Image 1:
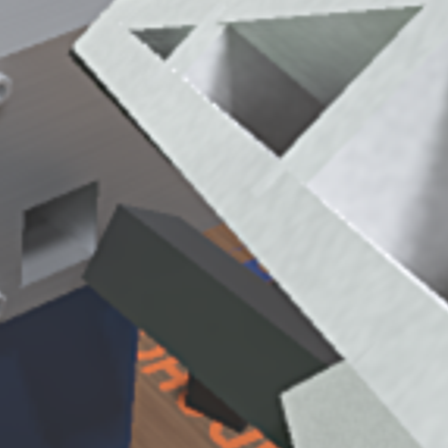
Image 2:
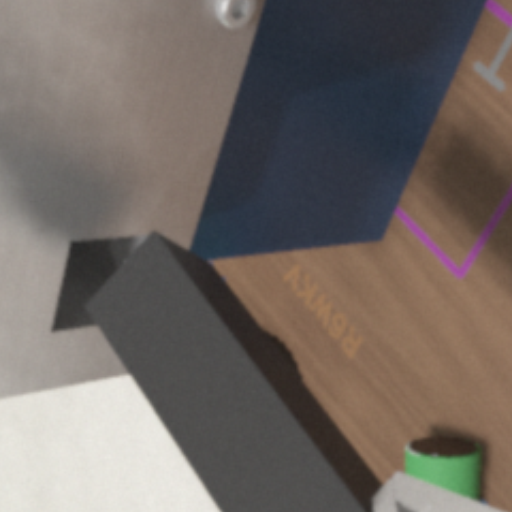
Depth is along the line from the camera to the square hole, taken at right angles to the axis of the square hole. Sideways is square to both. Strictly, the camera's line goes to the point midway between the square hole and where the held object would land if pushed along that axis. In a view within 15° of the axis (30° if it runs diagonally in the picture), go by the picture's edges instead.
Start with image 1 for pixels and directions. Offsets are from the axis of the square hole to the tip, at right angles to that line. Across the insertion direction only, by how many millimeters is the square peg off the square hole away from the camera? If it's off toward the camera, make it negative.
+4.7 mm
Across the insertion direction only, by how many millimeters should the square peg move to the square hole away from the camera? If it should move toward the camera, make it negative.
-4.7 mm
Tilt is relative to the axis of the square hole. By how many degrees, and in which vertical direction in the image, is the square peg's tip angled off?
3° up
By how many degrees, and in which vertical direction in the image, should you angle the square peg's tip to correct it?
3° down
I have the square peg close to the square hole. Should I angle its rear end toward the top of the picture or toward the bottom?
Top
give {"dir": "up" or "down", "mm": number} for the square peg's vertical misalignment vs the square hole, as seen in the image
{"dir": "up", "mm": 5.6}
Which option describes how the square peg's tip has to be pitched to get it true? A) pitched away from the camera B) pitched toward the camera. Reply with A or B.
B
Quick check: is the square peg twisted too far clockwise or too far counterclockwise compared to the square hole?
clockwise
